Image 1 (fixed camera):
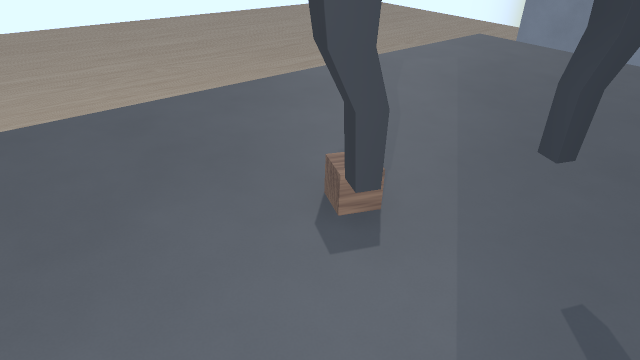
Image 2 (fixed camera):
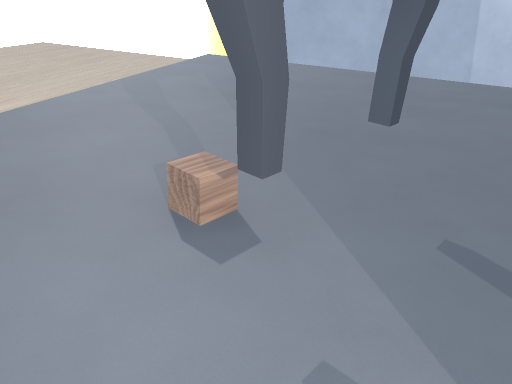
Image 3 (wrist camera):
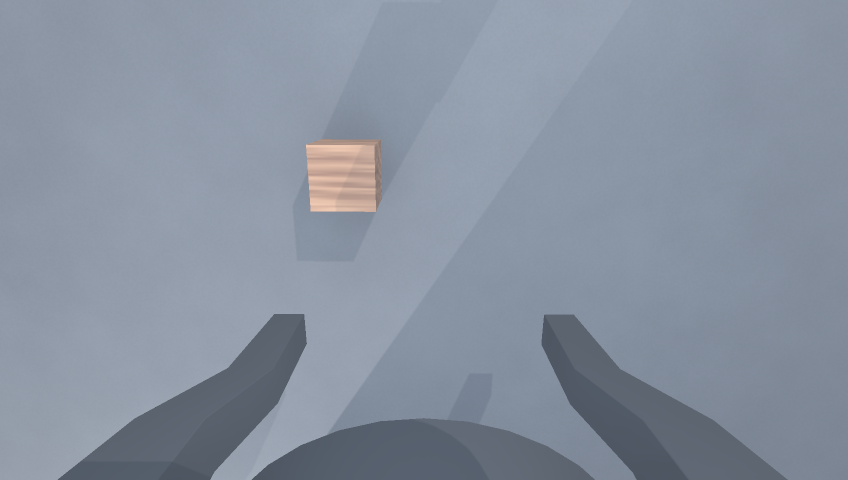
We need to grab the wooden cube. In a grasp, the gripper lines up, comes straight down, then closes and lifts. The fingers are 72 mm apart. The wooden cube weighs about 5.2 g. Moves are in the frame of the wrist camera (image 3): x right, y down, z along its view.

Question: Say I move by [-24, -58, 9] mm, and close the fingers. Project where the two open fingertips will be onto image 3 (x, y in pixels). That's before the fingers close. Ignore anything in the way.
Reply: [240, 143] and [462, 144]

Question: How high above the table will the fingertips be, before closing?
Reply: 10 mm

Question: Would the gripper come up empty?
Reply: No.
